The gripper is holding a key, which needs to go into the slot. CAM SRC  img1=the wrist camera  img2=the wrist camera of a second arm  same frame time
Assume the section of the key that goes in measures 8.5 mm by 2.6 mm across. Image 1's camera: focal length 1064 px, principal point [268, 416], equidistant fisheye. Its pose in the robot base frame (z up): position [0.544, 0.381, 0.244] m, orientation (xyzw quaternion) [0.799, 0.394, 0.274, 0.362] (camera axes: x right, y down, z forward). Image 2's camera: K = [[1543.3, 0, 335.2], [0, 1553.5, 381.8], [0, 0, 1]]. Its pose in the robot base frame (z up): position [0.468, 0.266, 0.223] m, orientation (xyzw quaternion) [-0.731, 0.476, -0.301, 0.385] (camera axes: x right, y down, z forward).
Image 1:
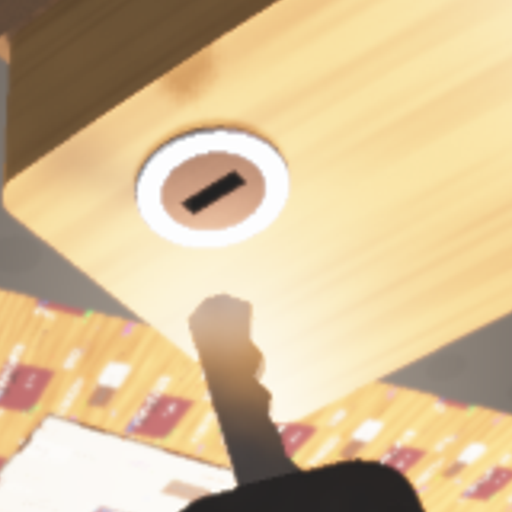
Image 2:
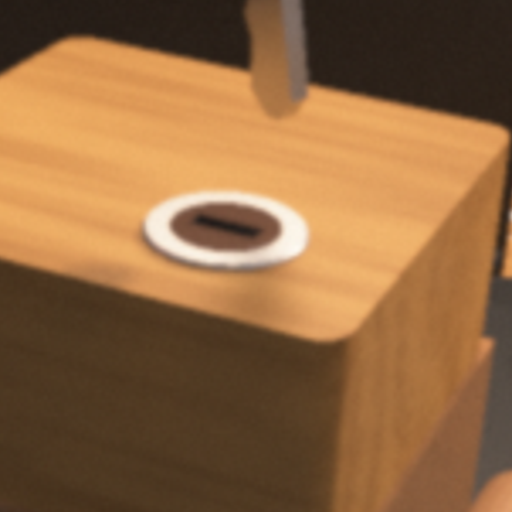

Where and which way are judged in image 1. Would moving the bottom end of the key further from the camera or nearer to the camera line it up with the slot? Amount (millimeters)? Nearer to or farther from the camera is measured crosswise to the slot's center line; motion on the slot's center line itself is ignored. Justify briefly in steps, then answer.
Image 1: leading end at [216, 302], slot at [213, 192]
Image 2: leading end at [280, 115], slot at [226, 226]
Let g be the gap along the axis, d the offset away from image 1's camera, and s the offset to the right in image 1
s ≈ -2.1 mm
In image 1 it looks 14.0 mm out along the axis: 0.66 g + 0.75 d + 0.01 s = 14.0
In image 2 it looks 6.1 mm across the axis (right is positive): 0.79 d - 0.61 s = 6.1
Solving: g = 14.3 mm, d = 6.1 mm
Final answer: 6.1 mm nearer
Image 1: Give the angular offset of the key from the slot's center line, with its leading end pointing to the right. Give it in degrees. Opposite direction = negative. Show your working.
Leading end at [216, 302]
30 mm back along its center line: [273, 476]
If it were straight, that would be at [249, 499]
The difference has a component of 28.2 px to the right
At about 9.07 px/mm, that's 28.2 / 9.07 = 3.1 mm
Its back end leans asin(3.1 / 30) = 6° that way, so its leading end points to the left
Final answer: -6
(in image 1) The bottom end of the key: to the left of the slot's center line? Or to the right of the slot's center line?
Left
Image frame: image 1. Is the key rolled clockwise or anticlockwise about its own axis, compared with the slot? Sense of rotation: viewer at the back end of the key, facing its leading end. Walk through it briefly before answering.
Across its leading end, its midline runs from [206, 304] to [225, 300]
Matched to the slot, that would run from [208, 308] to [224, 297]
So it's rolled about 29° clockwise
Final answer: Clockwise
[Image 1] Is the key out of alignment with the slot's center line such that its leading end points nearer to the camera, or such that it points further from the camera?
Further
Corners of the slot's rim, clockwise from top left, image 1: [179, 202], [234, 169], [247, 182], [193, 215]
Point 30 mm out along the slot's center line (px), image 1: [244, 364]
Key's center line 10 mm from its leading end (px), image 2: [272, 35]
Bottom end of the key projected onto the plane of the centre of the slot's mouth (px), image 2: [274, 221]
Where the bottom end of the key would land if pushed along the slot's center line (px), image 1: [203, 227]
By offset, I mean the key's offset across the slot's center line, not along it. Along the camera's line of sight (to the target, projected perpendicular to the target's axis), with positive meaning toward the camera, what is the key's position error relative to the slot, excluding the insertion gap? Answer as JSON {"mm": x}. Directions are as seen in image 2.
{"mm": -2.2}
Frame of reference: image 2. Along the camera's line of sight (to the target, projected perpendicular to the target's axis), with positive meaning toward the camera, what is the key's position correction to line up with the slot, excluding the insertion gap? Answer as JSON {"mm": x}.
{"mm": 2.2}
